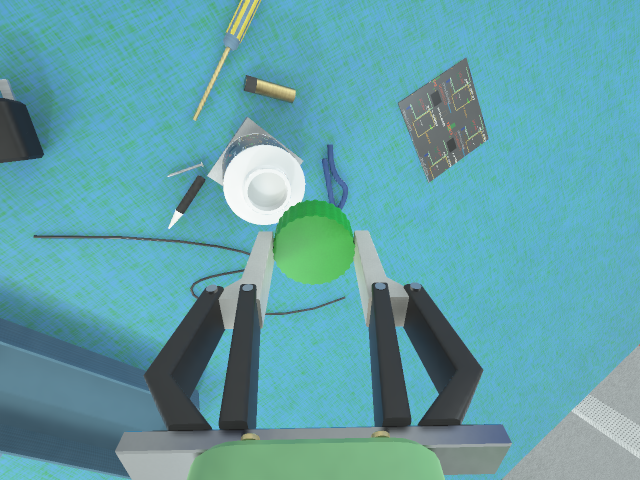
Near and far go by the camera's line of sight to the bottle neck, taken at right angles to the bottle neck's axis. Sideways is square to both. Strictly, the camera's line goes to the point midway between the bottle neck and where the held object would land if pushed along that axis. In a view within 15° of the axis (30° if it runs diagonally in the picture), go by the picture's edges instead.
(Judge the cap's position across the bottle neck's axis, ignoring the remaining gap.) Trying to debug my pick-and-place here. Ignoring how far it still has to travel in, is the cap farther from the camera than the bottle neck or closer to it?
Farther
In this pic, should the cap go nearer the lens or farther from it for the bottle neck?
Nearer
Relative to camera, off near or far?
Far
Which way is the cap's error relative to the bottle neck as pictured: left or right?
Right
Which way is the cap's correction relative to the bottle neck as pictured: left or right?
Left
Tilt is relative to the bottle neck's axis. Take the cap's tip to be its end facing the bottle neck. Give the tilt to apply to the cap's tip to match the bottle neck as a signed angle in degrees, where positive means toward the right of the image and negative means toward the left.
-16°
